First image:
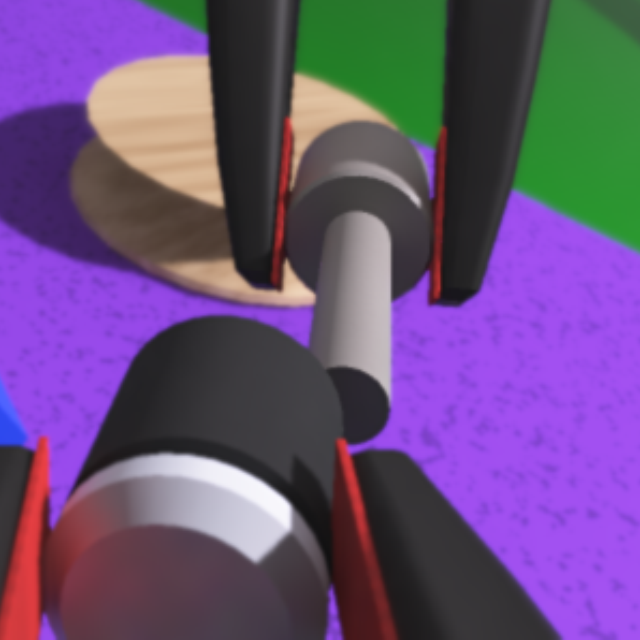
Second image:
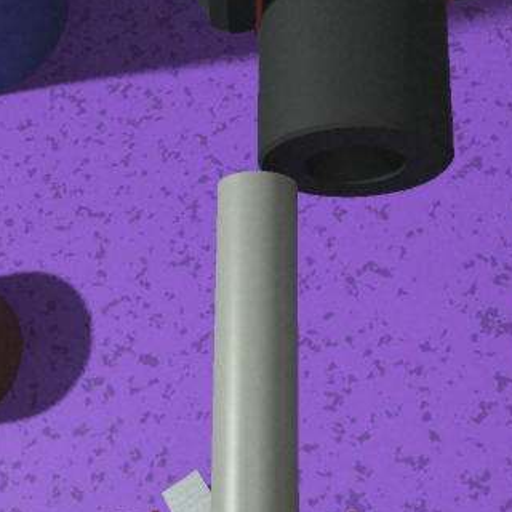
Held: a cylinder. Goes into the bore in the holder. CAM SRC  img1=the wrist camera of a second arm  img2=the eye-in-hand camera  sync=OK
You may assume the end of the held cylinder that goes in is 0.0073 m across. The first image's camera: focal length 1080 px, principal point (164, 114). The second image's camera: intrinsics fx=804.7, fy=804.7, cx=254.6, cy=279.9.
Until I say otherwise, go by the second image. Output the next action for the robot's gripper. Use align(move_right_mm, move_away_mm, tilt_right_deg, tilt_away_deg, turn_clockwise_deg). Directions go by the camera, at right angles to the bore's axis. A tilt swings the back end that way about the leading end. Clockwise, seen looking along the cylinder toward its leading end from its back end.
align(9.0, 1.2, 0, 1, 0)
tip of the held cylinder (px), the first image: (344, 406)
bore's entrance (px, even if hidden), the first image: (229, 414)
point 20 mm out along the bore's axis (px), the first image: (258, 306)
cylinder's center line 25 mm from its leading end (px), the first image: (354, 275)
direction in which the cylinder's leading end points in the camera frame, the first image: [-0.20, 0.29, -0.94]
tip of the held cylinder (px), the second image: (257, 186)
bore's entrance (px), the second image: (354, 165)
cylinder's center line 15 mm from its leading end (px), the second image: (256, 346)
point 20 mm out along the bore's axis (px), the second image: (359, 379)
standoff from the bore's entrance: 2.4 mm
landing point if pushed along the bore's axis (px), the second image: (257, 162)
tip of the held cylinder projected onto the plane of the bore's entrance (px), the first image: (343, 422)
